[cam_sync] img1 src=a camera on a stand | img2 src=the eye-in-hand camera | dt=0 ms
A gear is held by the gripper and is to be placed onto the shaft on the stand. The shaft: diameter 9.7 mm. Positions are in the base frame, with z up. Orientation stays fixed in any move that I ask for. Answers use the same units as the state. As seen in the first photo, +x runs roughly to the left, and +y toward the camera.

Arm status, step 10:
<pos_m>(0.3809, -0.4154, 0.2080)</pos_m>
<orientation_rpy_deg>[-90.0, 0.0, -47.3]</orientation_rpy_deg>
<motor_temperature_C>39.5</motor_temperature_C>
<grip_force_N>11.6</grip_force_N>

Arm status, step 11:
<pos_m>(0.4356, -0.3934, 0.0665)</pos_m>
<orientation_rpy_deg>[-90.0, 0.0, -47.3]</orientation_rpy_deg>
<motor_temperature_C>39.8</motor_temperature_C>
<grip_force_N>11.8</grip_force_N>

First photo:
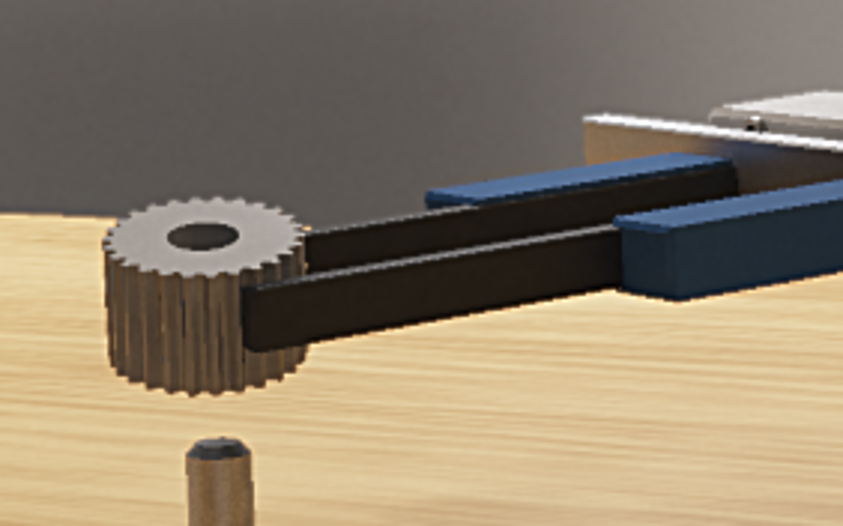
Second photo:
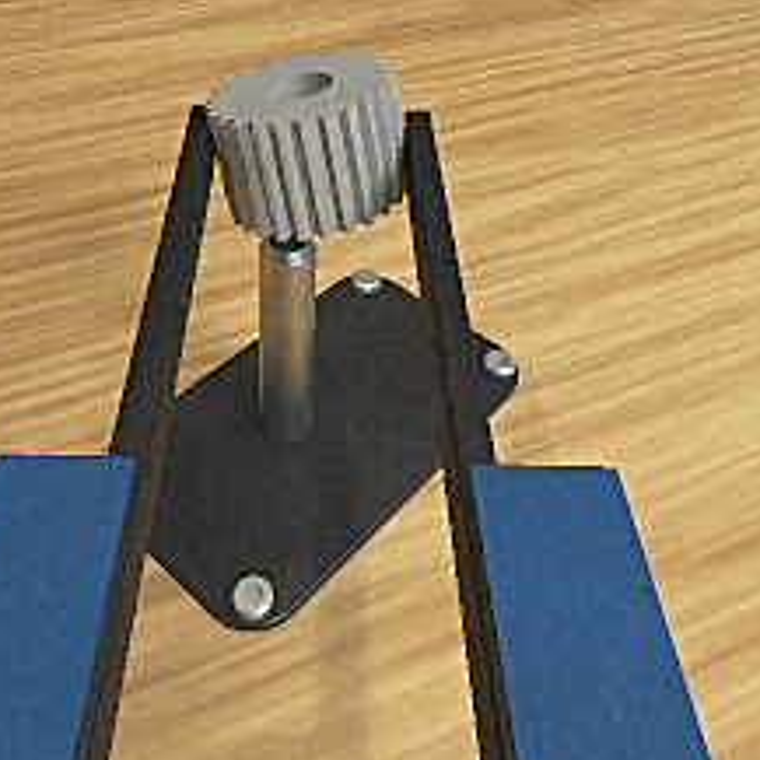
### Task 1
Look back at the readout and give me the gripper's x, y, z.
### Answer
(0.4356, -0.3934, 0.0665)
